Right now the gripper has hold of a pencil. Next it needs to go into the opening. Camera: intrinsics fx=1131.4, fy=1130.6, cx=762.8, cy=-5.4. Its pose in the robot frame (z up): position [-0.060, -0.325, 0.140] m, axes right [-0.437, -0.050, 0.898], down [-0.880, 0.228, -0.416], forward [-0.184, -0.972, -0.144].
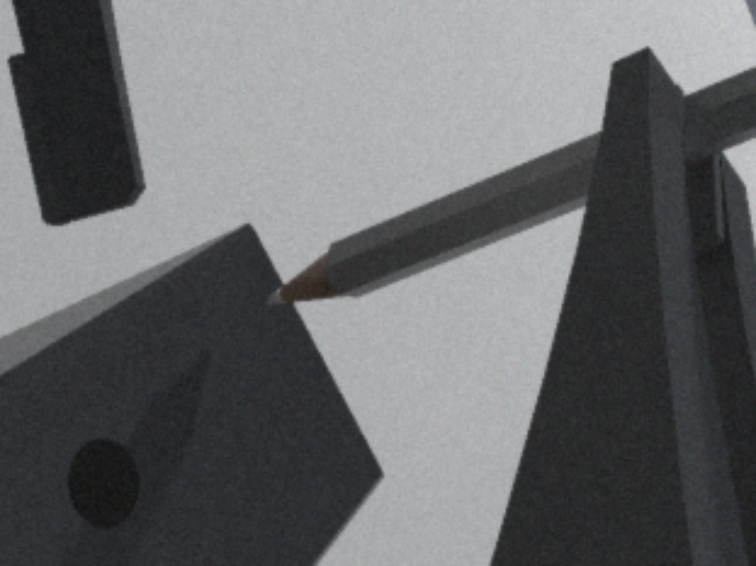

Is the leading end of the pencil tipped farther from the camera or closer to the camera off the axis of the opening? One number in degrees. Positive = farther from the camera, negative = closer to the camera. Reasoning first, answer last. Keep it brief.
If it were straight, the pencil would be seen about 55° from end-on
It's seen about 51° from end-on
Its back end leans 55 - 51 = 4° closer to the camera, so its leading end points farther from the camera
Final answer: 4

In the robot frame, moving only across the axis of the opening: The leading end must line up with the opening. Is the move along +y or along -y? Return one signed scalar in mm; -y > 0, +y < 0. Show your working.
Move down in the image ≈ 10.4 mm, along [-0.96, 0.29, 0.00]
Move farther from the camera ≈ -23.2 mm, along [-0.29, -0.96, 0.00]
y: 10.4 × 0.29 + -23.2 × -0.96 = 25.3 mm
Final answer: -25.3

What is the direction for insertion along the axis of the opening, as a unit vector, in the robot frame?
[0.00, 0.00, -1.00]

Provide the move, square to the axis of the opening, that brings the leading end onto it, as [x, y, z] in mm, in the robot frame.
[-3.1, 25.3, 0.0]

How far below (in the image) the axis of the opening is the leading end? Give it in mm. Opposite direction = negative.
-10.4

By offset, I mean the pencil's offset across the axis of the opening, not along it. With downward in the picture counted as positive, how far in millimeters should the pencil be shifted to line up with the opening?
+10.4 mm

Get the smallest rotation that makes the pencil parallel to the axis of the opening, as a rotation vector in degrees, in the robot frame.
[5, 1, 0]

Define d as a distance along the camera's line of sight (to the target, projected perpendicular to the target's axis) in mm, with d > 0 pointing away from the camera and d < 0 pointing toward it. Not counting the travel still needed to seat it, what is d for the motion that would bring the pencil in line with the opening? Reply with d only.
-23.2
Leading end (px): (267, 301)
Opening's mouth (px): (105, 482)
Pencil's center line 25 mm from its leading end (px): (446, 228)
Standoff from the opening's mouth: 6.3 mm
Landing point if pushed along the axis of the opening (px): (223, 322)
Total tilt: 5°
